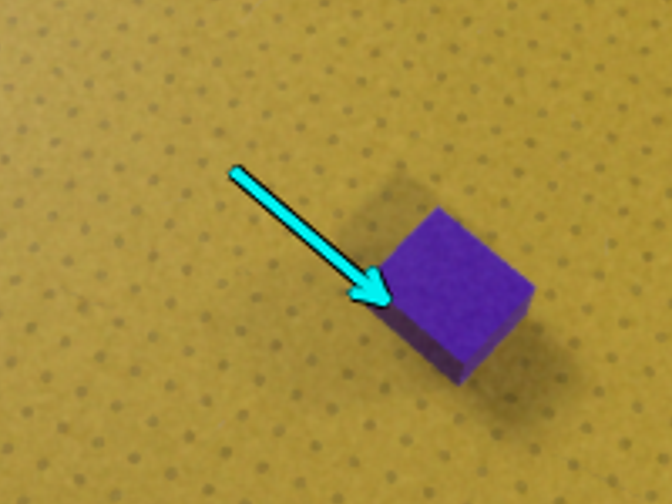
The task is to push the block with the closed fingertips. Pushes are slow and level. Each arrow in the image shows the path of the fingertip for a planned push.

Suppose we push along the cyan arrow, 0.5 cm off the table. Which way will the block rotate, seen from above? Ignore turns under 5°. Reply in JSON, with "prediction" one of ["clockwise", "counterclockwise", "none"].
{"prediction": "counterclockwise"}
